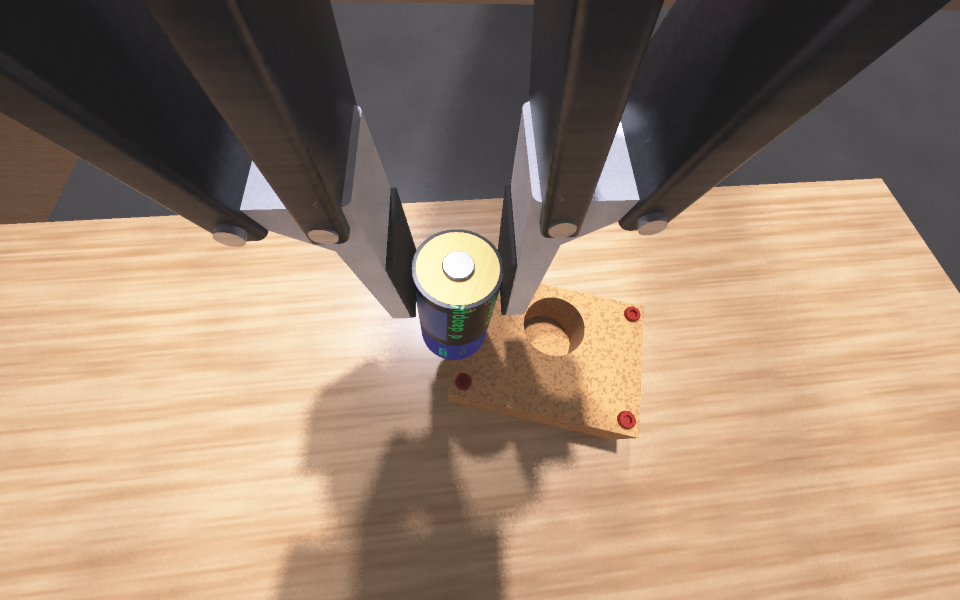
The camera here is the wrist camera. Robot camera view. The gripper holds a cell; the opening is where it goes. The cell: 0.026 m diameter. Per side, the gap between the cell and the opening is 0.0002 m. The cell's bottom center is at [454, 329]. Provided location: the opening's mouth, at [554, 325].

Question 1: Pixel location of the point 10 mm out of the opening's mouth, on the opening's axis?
[560, 317]
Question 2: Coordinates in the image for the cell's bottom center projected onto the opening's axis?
[557, 321]
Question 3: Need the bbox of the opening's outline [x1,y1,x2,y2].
[523, 297, 584, 355]
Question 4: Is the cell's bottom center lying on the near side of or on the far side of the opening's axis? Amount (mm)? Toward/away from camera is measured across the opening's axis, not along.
near side, 18 mm
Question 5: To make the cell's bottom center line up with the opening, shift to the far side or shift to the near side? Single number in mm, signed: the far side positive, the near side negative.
+18
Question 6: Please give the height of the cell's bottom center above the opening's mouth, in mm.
5 mm
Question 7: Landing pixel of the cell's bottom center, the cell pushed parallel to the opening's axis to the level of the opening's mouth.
[454, 333]
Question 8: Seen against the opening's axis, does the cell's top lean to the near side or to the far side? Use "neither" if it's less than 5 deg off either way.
neither
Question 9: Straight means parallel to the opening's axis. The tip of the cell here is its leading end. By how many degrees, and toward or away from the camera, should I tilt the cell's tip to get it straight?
2.9 degrees, away from the camera.
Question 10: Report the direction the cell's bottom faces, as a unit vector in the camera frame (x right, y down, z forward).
[-0.09, 0.42, 0.90]
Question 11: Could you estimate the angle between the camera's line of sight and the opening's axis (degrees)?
23.5 deg
